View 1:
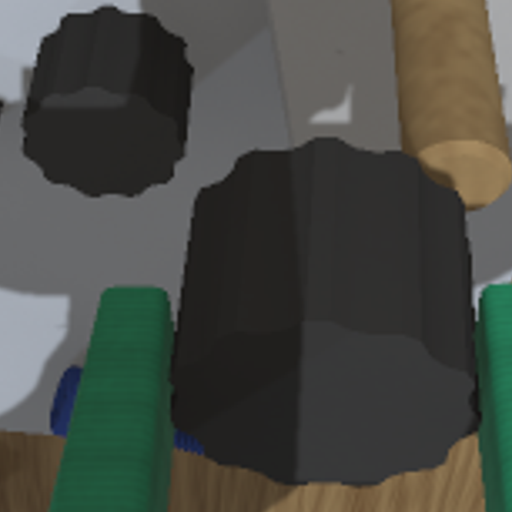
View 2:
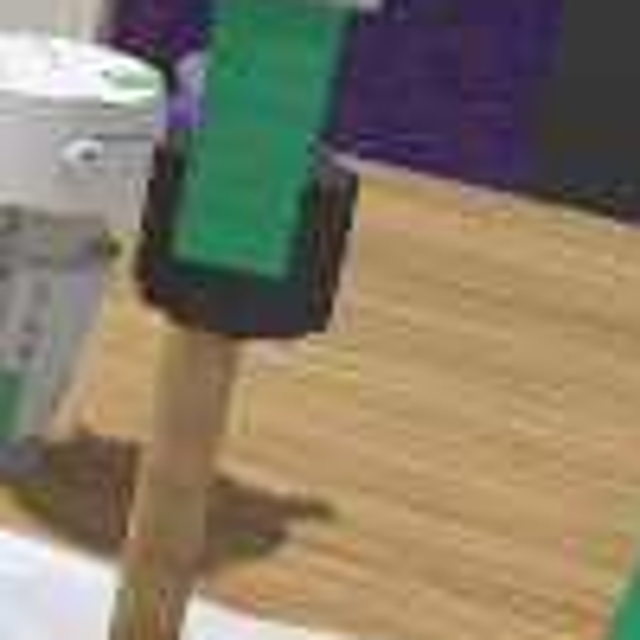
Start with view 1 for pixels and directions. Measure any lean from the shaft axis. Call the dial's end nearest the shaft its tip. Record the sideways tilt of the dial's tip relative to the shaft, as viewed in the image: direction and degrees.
Right, 2°

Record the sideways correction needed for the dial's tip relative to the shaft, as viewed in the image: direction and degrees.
Left, 2°

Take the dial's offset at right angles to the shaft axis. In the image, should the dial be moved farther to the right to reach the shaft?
Yes

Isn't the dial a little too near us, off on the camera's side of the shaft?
No

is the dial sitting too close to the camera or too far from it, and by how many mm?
too far from the camera, 1.7 mm

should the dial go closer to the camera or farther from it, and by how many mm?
closer to the camera, 1.7 mm
